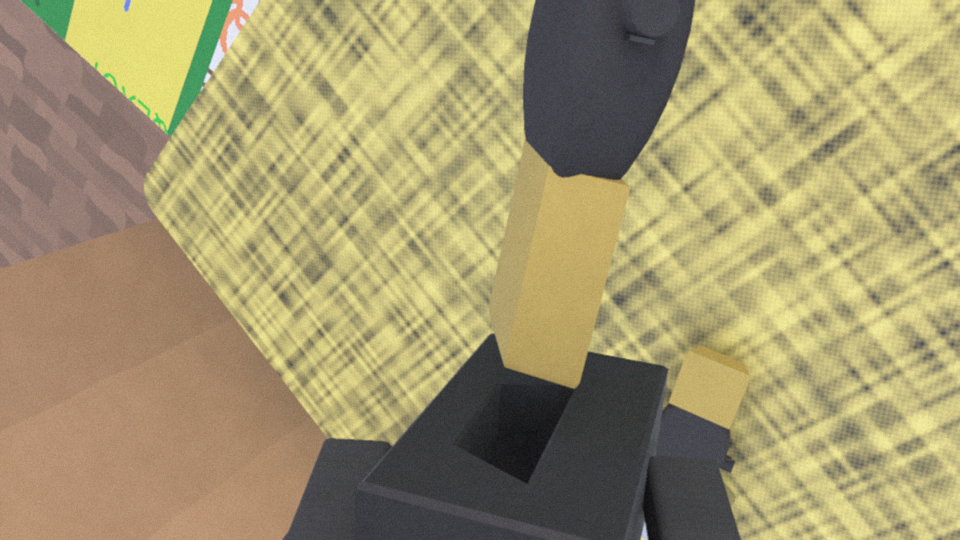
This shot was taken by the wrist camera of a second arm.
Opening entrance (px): (517, 418)
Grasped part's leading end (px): (526, 342)
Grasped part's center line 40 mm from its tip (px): (593, 53)
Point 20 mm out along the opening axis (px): (528, 289)
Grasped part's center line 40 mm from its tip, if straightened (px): (550, 48)
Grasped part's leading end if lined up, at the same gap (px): (523, 342)
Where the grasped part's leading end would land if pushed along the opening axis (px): (519, 418)
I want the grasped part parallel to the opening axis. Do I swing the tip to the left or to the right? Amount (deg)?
Right, 8°
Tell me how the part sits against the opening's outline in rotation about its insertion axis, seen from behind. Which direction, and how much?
Counterclockwise, 25 degrees
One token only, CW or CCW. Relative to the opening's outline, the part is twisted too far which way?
CCW
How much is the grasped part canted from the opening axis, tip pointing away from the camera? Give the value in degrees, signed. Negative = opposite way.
-1
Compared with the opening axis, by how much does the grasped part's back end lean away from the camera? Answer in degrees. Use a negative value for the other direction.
1
